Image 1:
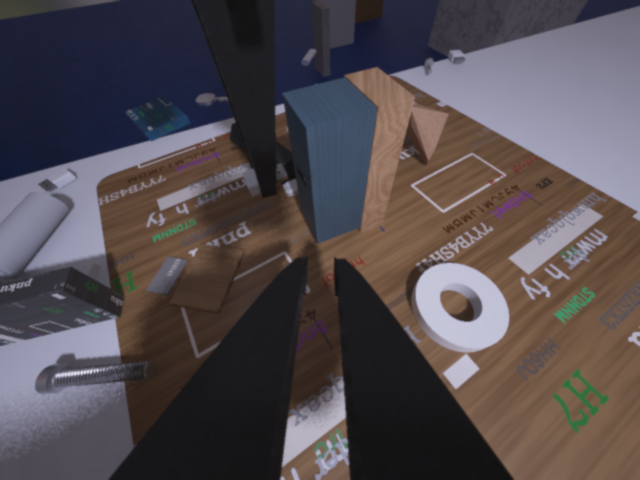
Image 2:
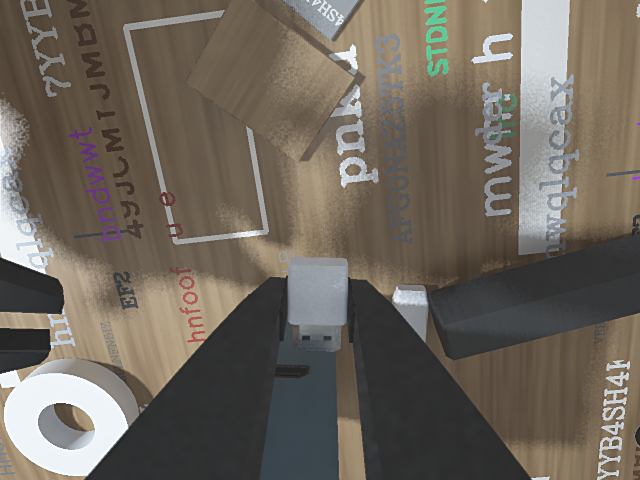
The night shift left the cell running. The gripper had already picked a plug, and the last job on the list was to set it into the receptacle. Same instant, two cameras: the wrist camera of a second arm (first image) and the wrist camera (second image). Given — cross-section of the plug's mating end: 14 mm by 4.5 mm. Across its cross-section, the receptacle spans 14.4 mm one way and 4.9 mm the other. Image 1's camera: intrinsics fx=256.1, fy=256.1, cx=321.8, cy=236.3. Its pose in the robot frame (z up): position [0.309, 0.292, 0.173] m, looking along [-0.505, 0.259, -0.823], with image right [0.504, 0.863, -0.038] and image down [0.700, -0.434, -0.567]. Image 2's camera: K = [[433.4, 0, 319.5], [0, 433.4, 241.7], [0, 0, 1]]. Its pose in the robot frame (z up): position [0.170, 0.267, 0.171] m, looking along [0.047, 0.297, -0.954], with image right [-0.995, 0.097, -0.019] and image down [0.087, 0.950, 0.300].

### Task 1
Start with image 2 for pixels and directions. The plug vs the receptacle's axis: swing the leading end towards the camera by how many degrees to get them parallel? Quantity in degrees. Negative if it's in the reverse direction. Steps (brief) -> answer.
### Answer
If it were straight, the plug would be seen about 59° from end-on
It's seen about 64° from end-on
Its rear end leans 64 - 59 = 5° farther from the camera, so its leading end points closer to the camera
Final answer: -5
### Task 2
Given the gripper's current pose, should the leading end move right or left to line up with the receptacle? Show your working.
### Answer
Leading end at (316, 348), receptacle at (281, 371)
Gap along the axis ≈ 8.1 mm
Pushed straight in, it lands at (315, 372)
Its miss has a component of 34.0 px right
Scale that way ≈ 3.37 px/mm
Offset = 34.0 / 3.37 = 10.1 mm
Final answer: Left
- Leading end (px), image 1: (284, 169)
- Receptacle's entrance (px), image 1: (301, 175)
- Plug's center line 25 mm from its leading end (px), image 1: (249, 184)
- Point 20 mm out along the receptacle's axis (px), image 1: (271, 185)
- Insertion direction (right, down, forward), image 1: [0.92, -0.34, 0.19]
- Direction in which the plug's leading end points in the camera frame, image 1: [0.91, -0.40, 0.12]
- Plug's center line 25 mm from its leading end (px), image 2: (318, 265)
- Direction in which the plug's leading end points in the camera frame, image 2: [-0.02, 0.98, 0.21]
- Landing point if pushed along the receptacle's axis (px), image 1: (296, 166)
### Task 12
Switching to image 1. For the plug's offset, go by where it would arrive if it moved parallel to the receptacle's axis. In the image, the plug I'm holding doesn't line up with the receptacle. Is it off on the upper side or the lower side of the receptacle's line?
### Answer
upper
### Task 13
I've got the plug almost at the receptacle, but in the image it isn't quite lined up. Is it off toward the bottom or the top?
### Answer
top
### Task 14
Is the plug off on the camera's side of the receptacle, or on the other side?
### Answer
the other side
